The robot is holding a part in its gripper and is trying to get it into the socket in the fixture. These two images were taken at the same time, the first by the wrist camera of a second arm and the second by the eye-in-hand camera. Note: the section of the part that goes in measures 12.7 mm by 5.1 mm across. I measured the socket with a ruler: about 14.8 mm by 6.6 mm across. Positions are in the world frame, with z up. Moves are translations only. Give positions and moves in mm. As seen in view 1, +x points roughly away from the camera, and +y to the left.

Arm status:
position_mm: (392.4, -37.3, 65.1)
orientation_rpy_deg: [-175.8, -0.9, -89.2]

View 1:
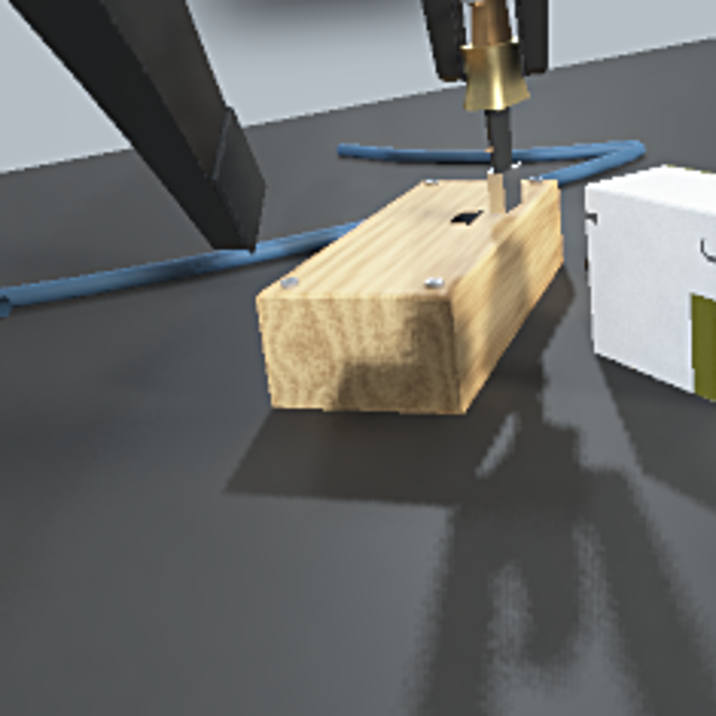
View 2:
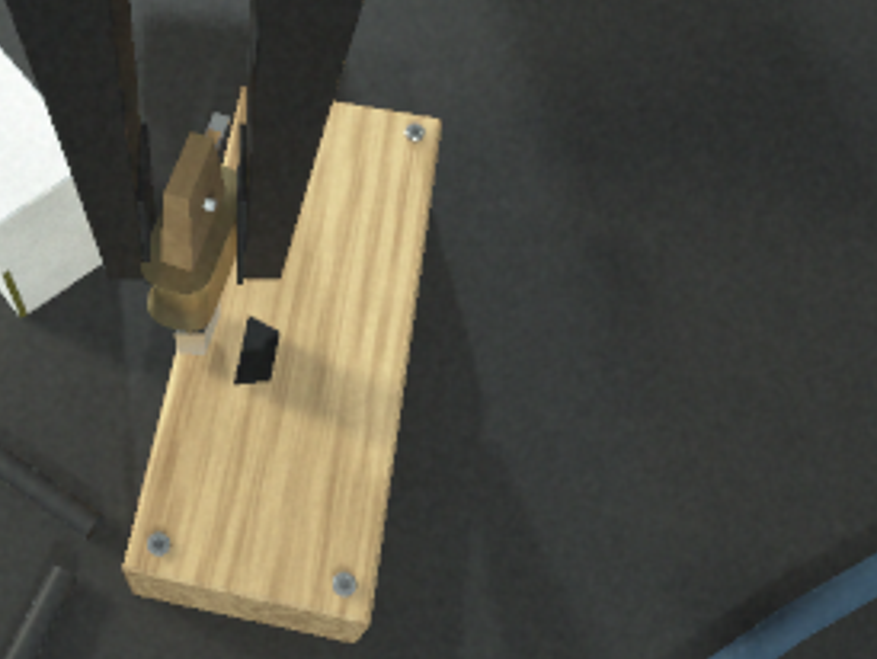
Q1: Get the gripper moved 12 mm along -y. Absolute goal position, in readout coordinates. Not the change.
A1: (392.4, -49.3, 65.1)
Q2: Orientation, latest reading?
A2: [-175.8, -0.9, -89.2]
